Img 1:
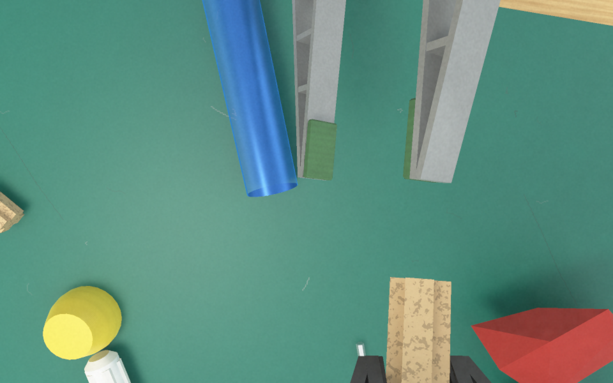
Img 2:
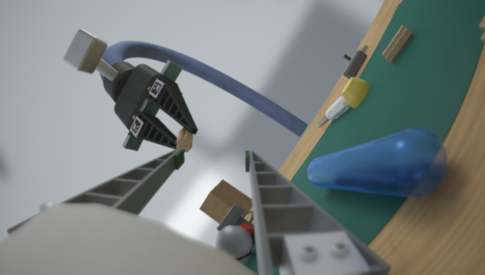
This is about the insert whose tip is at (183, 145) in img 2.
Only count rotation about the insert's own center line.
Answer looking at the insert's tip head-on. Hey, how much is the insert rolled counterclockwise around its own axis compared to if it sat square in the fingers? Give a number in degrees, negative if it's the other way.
-15
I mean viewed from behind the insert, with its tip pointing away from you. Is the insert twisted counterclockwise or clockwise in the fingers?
Counterclockwise
